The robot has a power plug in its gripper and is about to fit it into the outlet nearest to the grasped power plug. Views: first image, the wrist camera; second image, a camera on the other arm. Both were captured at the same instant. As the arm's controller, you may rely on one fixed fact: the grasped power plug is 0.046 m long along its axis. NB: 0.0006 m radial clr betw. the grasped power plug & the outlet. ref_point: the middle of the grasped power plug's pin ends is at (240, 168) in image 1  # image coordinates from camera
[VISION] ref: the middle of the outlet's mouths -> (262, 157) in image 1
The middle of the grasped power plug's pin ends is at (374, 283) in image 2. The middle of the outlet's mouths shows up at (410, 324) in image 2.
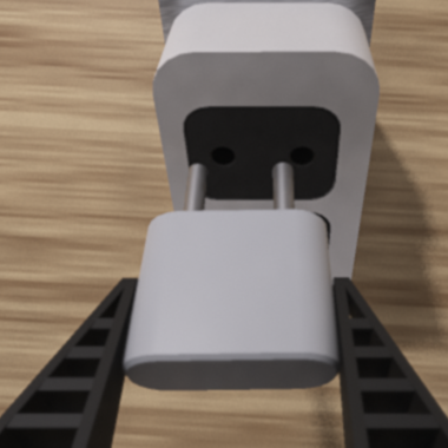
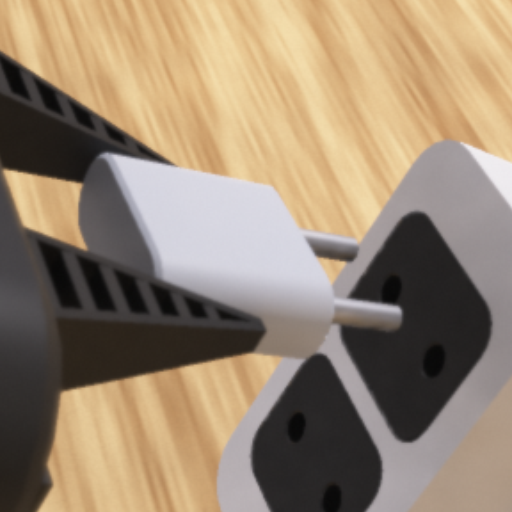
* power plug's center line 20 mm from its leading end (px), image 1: (237, 242)
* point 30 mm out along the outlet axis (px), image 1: (259, 254)
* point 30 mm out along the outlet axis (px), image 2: (264, 283)
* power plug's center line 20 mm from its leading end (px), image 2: (270, 267)
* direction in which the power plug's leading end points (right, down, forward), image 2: [0.78, 0.07, 0.63]
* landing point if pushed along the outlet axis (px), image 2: (409, 294)
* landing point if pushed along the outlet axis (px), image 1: (242, 147)

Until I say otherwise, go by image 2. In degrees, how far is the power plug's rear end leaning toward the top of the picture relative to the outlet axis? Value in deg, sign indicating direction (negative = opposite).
-6

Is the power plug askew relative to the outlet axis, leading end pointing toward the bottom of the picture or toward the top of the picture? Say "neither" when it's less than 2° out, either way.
up

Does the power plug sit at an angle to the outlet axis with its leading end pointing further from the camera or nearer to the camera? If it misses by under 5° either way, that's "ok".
ok

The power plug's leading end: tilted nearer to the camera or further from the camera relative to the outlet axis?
nearer

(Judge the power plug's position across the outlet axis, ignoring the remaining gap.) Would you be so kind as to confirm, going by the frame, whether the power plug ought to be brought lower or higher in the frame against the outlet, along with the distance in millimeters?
Lower, 5 mm

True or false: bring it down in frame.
True

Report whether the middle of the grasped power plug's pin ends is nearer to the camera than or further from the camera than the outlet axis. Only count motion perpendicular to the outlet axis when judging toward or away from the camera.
further
